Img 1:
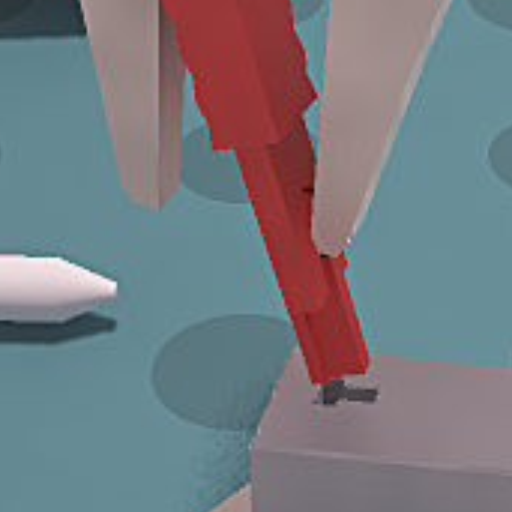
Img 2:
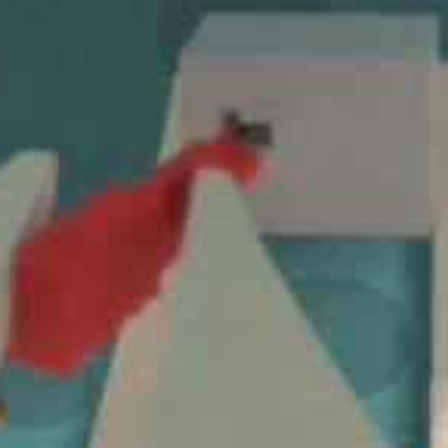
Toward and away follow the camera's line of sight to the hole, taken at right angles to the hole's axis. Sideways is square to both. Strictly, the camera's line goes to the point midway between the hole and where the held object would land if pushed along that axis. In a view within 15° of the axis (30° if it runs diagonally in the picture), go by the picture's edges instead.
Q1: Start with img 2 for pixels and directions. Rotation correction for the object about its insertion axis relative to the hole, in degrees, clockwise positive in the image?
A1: -8

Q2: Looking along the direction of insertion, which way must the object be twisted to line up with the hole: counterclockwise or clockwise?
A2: counterclockwise

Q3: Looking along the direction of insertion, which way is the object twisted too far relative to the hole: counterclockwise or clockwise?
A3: clockwise

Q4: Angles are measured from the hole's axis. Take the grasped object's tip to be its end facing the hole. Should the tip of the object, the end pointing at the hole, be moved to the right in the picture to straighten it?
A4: No

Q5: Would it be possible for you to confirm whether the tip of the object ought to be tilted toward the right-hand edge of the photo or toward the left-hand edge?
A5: It ought to be tilted toward the left-hand edge.

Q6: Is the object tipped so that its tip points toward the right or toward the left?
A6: Its tip points toward the right.

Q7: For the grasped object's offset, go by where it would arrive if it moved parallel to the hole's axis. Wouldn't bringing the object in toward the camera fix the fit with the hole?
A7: Yes

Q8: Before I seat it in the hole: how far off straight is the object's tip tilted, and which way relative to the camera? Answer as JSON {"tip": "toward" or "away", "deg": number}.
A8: {"tip": "toward", "deg": 9}

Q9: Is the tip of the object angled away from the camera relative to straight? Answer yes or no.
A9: no
